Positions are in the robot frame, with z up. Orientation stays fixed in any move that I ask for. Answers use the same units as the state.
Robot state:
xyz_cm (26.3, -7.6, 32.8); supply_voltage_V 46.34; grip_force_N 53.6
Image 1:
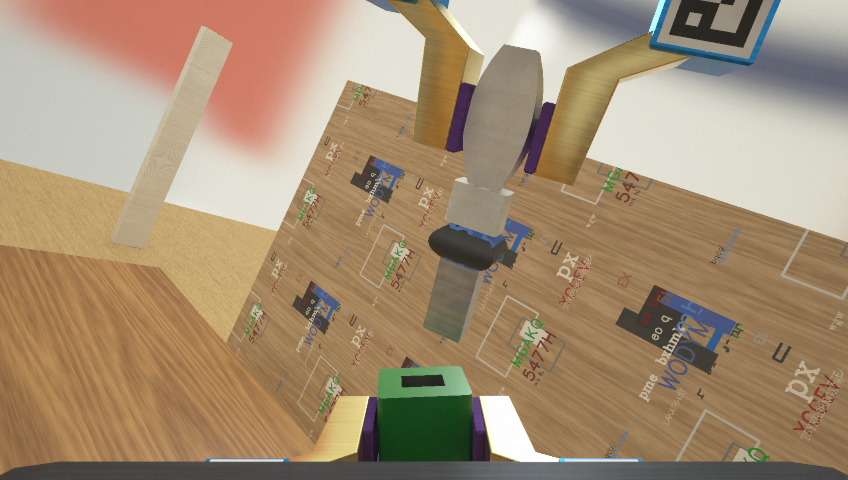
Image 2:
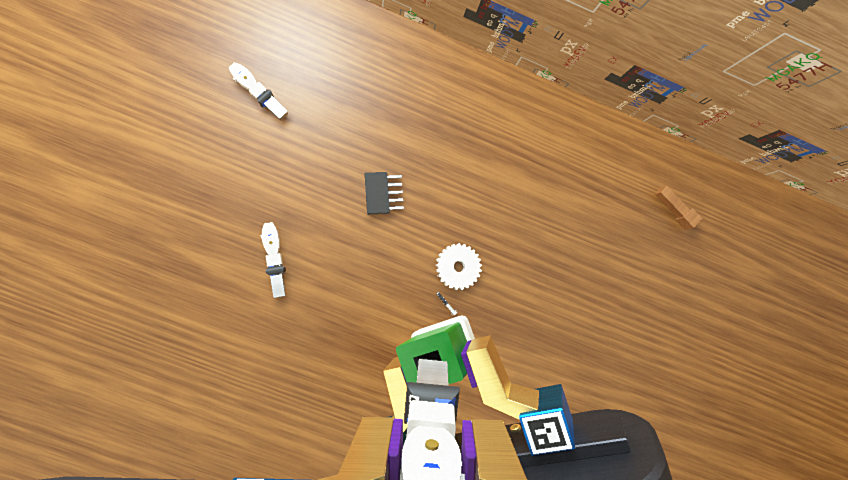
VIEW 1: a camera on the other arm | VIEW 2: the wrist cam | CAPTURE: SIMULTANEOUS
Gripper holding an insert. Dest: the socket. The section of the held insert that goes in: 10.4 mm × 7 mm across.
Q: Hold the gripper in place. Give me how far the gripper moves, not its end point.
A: (0.0, 0.0, 0.0)
